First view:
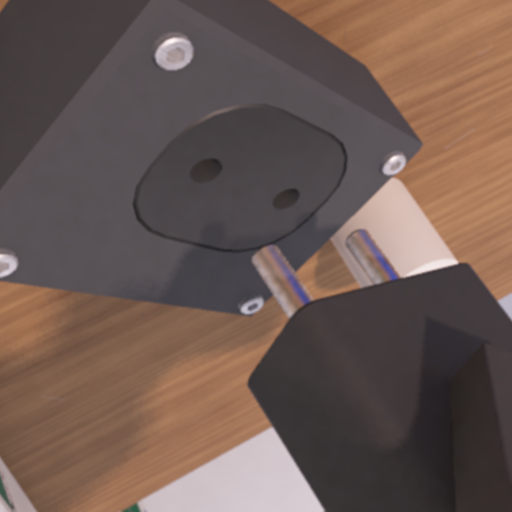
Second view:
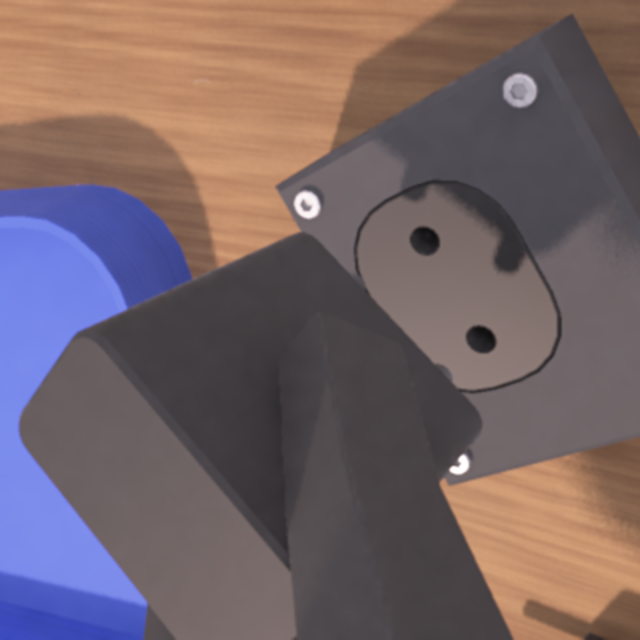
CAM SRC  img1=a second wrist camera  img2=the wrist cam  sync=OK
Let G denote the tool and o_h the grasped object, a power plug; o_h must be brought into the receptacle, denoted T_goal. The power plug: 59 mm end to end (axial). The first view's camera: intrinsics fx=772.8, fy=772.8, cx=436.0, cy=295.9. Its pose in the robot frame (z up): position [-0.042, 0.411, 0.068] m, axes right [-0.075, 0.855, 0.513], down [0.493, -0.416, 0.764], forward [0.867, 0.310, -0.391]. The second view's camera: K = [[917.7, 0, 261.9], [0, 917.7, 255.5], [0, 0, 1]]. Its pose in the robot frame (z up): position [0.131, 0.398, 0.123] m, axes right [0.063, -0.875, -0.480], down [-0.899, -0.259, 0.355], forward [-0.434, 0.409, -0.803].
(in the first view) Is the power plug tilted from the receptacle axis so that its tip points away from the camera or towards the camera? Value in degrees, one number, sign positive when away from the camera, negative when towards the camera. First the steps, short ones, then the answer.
If it were straight, the power plug would be seen about 59° from end-on
It's seen about 65° from end-on
Its tail end leans 65 - 59 = 6° away from the camera, so its tip points towards the camera
So: -6

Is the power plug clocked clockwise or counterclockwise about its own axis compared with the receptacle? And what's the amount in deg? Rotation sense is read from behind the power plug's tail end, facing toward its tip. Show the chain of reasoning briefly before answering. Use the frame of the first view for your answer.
Across its tip, its midline runs from (306, 251) to (317, 234)
Matched to the receptacle, that would run from (303, 252) to (320, 234)
So it's rolled about 20° counterclockwise
So: counterclockwise, 20 degrees

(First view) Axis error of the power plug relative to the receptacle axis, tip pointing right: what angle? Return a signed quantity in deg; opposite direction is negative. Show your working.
Tip at (311, 243)
30 mm back along its center line: (418, 397)
If it were straight, that would be at (406, 399)
The difference has a component of 11.3 px right
At about 6.97 px/mm, that's 11.3 / 6.97 = 1.6 mm
Its tail end leans asin(1.6 / 30) = 3° that way, so its tip points left
So: -3

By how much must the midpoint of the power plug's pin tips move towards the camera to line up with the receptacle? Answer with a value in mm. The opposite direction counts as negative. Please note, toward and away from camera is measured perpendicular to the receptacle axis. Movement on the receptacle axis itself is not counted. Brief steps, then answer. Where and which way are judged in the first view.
The first view: tip at (311, 243), receptacle at (248, 185)
The second view: tip at (396, 329), receptacle at (453, 290)
Let g be the gap along the axis, d the offset away from the first view's camera, and s the offset to the right in the first view
s ≈ 3.9 mm
In the first view it looks 12.3 mm out along the axis: 0.8 g + 0.6 d - 0.01 s = 12.3
In the second view it looks 10.1 mm out along the axis: 0.49 g - 0.69 d + 0.53 s = 10.1
Solving: g = 15.8 mm, d = -0.4 mm
So: -0.4

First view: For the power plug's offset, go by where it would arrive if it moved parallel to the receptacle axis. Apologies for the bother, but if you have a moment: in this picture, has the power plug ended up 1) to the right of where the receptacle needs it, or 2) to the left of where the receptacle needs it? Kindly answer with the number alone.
1

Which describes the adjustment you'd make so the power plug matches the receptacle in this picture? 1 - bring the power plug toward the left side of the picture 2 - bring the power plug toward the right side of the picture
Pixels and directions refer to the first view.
1

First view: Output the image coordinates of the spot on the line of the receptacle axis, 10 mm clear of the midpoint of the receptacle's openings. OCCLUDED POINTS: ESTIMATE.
(275, 230)

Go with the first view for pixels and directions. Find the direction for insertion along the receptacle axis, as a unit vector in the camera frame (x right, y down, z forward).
[-0.51, -0.76, 0.39]

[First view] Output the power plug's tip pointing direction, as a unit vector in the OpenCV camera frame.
[-0.57, -0.77, 0.29]

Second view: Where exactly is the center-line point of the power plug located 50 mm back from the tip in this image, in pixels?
(206, 473)

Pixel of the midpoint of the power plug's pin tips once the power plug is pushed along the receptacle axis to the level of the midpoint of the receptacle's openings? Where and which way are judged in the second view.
(430, 290)

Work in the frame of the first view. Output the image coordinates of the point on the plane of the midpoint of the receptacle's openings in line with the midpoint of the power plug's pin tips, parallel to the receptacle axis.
(268, 173)
